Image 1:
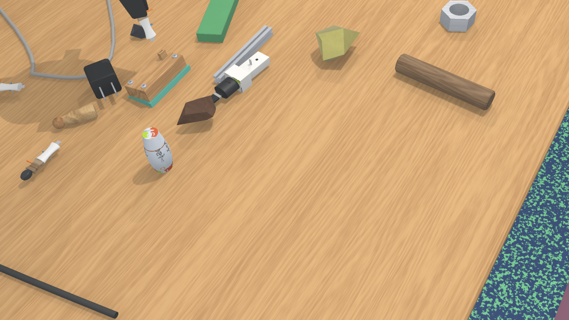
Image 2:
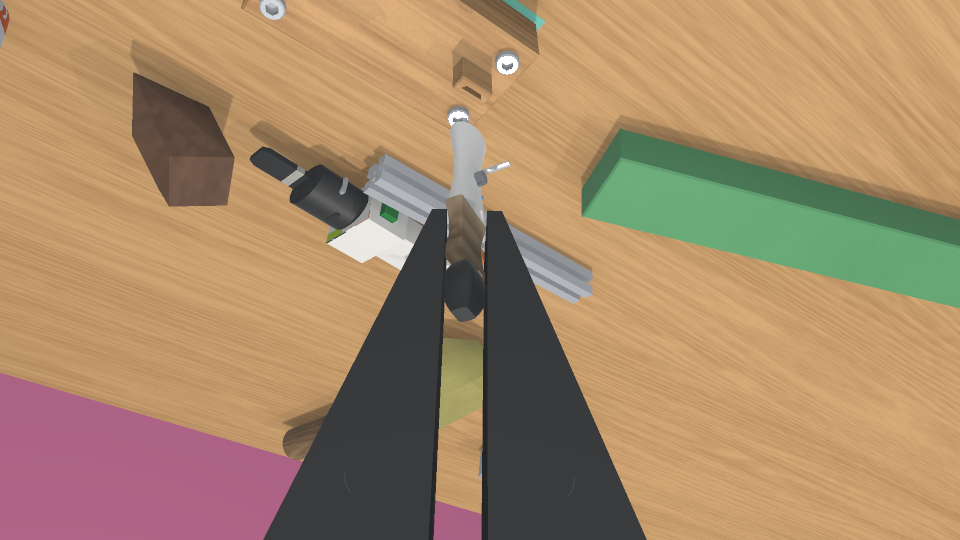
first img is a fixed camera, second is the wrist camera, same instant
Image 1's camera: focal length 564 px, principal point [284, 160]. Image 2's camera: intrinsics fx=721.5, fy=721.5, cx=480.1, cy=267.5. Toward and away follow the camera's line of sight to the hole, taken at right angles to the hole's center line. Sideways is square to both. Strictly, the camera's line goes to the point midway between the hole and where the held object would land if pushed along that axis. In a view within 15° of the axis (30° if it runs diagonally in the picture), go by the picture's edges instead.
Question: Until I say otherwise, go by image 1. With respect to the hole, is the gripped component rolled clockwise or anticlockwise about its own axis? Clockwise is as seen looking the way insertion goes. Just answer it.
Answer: clockwise
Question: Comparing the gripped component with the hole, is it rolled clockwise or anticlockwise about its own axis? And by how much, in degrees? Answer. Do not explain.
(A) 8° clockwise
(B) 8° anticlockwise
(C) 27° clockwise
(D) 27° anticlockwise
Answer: C
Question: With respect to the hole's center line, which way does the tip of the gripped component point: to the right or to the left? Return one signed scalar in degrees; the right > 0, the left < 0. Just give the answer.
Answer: -1
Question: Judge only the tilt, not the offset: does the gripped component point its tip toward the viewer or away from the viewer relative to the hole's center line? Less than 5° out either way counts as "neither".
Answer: neither
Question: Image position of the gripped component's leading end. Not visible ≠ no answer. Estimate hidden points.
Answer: [153, 40]
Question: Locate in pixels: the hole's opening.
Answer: [160, 51]
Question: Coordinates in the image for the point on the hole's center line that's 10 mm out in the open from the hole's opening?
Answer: [157, 43]
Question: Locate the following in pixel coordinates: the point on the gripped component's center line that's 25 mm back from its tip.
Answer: [143, 20]
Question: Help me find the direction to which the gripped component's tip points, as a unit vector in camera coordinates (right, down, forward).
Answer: [0.20, 0.67, 0.72]
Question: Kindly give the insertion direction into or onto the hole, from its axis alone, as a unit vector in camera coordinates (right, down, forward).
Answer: [0.23, 0.68, 0.70]
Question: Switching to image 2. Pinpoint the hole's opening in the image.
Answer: [472, 92]
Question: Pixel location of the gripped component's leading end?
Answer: [468, 124]
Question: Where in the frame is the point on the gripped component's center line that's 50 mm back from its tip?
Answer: [463, 311]
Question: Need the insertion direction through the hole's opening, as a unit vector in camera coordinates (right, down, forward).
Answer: [-0.01, -0.76, 0.65]
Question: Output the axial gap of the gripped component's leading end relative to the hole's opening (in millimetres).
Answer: 15.1 mm
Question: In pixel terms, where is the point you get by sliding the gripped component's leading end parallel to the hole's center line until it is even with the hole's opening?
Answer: [468, 83]
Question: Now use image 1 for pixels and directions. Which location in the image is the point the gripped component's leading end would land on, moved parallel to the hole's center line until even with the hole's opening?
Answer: [158, 52]
